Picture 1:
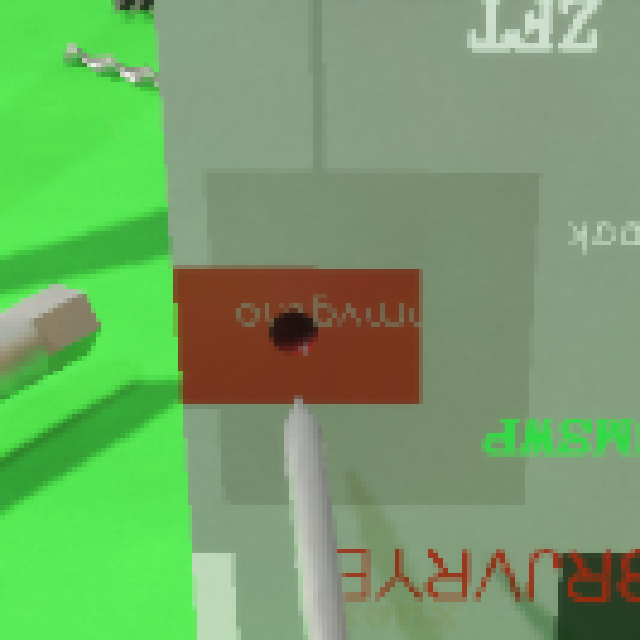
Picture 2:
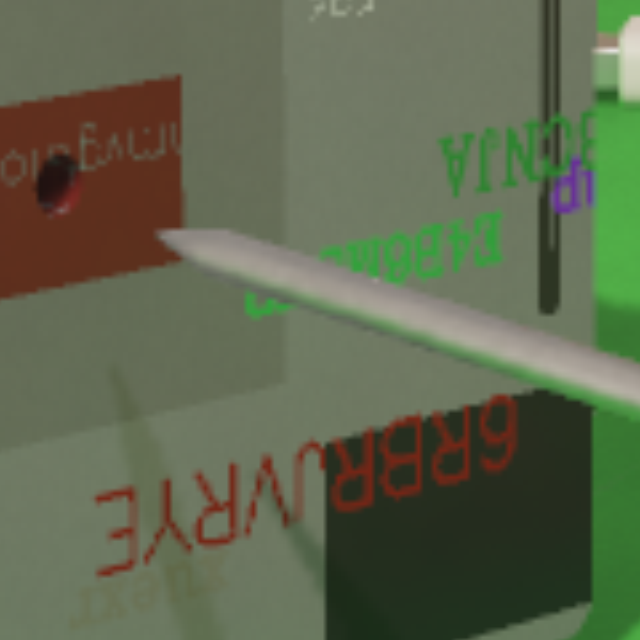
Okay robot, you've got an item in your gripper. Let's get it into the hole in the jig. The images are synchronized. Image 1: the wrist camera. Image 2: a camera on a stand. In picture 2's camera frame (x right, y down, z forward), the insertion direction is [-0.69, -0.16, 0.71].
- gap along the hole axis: 8 mm
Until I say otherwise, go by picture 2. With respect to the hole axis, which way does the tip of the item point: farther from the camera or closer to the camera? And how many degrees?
8 deg closer
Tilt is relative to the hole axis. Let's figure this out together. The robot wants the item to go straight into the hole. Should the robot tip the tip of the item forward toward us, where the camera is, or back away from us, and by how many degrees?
Back away from us, 8 degrees.
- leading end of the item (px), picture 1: x=298, y=399
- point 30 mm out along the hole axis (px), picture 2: x=433, y=255
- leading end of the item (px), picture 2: x=158, y=234
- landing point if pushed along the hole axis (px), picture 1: x=302, y=356
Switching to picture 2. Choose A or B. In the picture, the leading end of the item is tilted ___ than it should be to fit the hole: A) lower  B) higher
B
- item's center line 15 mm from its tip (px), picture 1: x=312, y=519
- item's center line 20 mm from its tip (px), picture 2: x=434, y=324
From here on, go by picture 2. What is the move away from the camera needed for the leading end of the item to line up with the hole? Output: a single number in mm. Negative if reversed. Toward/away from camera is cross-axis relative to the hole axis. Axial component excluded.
-1
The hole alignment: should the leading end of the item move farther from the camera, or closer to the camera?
closer
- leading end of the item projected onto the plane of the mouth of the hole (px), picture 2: x=68, y=216
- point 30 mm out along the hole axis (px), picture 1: x=272, y=521
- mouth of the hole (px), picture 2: x=59, y=185
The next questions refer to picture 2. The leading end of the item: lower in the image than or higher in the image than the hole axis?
lower
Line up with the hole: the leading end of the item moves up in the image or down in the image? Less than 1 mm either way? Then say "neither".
up
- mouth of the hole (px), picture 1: x=293, y=332
